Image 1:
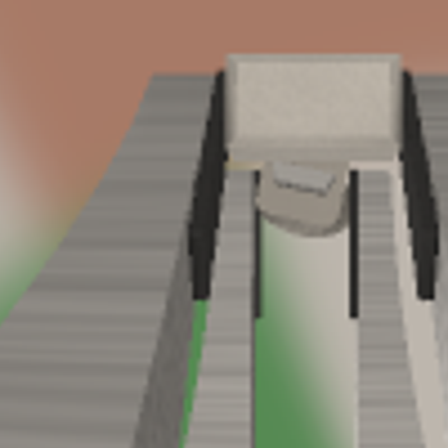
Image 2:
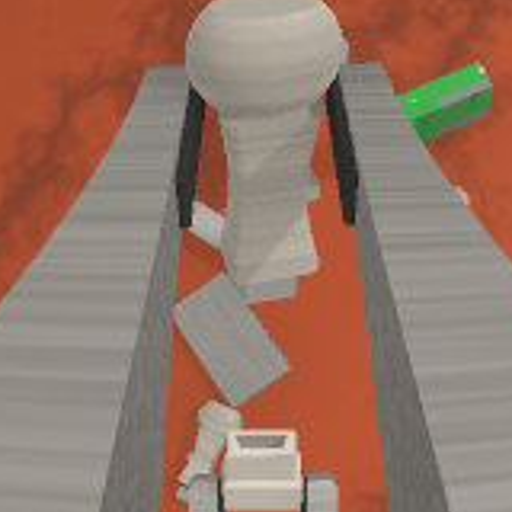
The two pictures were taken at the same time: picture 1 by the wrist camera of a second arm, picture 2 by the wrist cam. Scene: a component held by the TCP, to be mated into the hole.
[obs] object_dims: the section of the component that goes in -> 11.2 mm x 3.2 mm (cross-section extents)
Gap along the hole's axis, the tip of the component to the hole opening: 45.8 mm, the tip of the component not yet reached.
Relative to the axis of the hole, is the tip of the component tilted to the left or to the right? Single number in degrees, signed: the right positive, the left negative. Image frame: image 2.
0
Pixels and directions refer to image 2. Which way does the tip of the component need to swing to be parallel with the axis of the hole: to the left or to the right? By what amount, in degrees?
0°
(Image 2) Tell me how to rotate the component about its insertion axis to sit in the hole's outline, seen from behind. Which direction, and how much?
Clockwise, 12 degrees
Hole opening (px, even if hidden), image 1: [313, 133]
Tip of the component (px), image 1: [301, 175]
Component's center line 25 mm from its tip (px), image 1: [304, 191]
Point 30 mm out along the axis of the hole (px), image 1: [313, 162]
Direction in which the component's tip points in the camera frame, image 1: [-0.01, -0.16, -0.99]
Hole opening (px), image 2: [261, 441]
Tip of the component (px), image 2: [268, 294]
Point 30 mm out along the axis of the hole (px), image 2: [258, 352]
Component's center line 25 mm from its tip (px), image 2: [266, 179]
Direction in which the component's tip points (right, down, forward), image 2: [0.00, 0.85, 0.52]
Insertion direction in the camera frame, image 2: [-0.01, 0.86, 0.52]
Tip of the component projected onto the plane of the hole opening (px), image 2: [270, 442]
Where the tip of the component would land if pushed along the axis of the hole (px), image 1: [297, 135]
